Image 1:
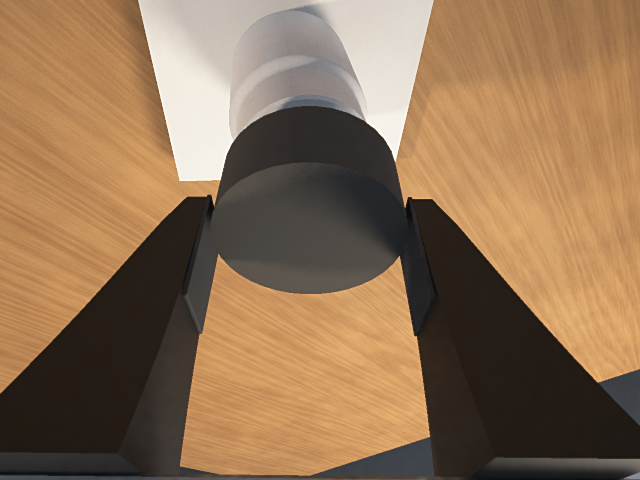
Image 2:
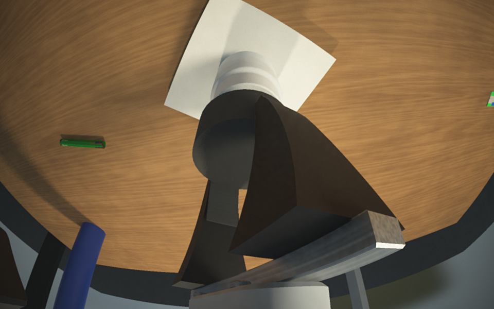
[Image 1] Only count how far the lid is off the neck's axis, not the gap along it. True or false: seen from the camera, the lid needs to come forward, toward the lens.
False
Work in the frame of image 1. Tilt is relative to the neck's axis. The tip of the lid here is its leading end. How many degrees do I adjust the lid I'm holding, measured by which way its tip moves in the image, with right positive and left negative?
-7°
